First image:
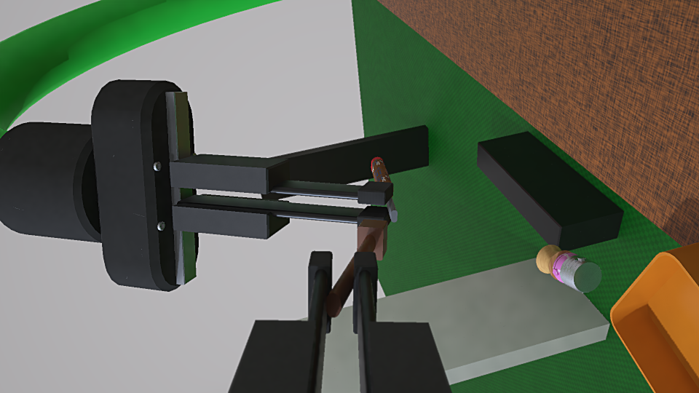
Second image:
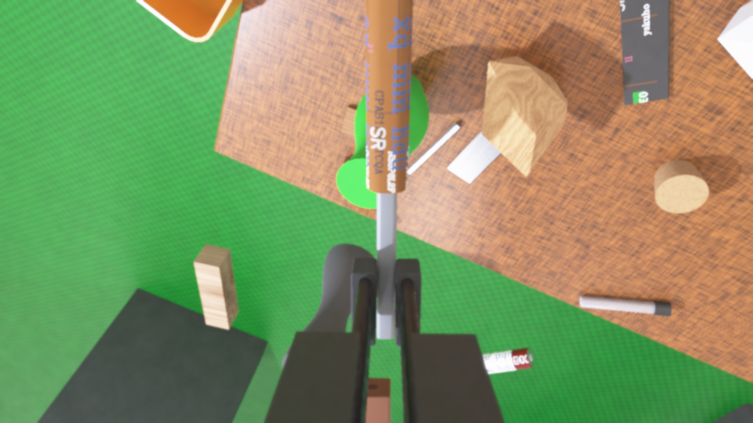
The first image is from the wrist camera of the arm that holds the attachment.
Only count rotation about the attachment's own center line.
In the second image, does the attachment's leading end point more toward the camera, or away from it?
toward
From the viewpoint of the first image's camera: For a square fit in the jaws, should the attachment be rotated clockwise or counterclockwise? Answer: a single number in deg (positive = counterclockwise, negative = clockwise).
0
